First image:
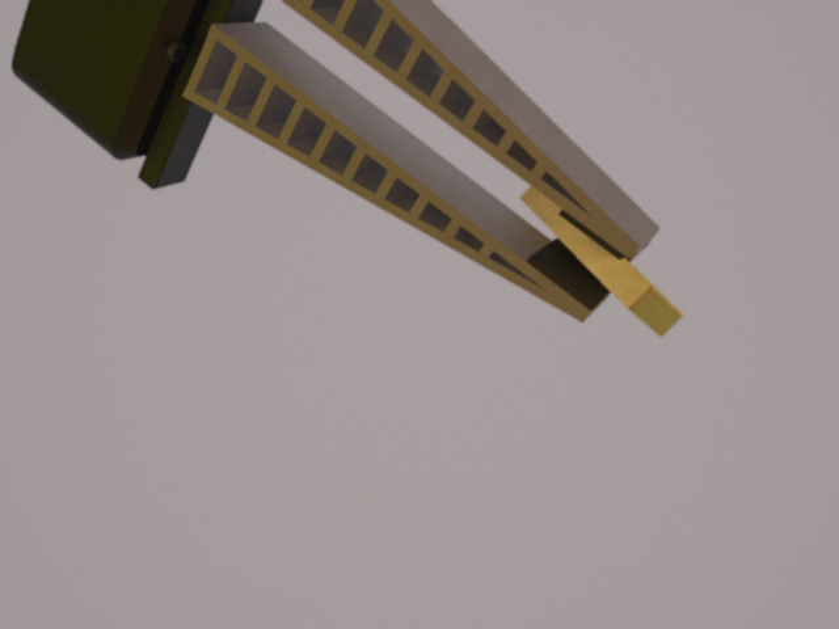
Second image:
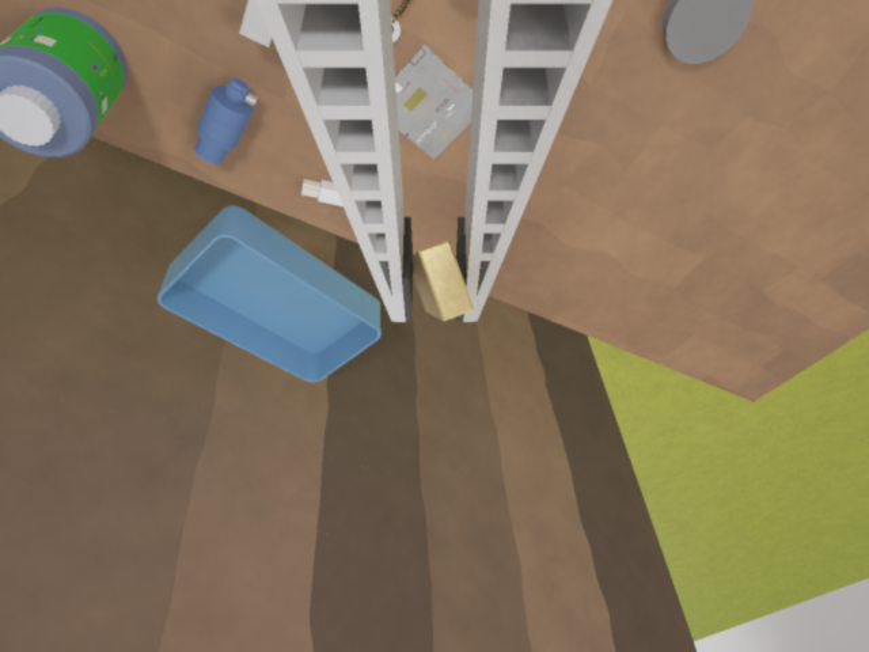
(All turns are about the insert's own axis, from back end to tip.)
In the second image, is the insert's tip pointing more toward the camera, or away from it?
Away
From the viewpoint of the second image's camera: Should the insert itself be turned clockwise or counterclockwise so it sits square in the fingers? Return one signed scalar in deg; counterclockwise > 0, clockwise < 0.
-20
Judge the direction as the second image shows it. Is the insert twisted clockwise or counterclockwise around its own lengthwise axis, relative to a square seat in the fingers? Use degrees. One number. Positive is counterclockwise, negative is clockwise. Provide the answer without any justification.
20
